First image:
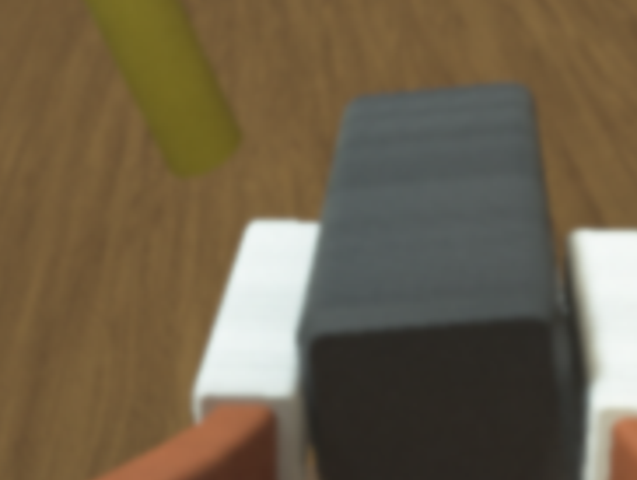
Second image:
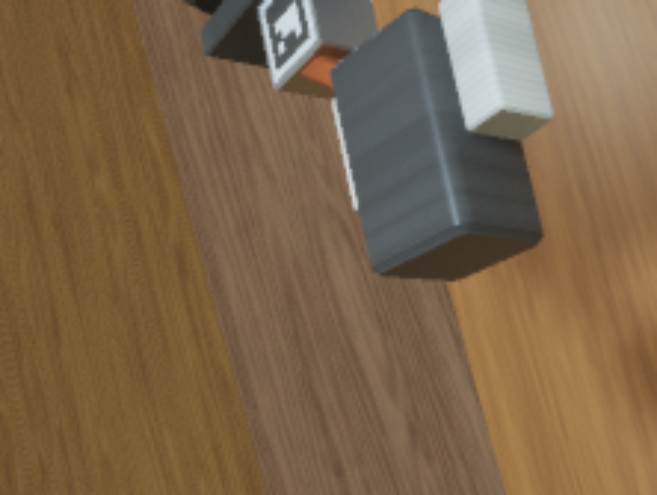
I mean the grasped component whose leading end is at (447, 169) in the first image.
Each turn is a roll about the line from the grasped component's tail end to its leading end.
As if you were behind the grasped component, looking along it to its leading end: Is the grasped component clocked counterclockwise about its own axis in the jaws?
Yes
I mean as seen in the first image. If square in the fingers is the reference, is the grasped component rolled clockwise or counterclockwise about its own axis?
Counterclockwise
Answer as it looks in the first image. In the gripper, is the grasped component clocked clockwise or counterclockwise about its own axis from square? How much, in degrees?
Counterclockwise, 7°
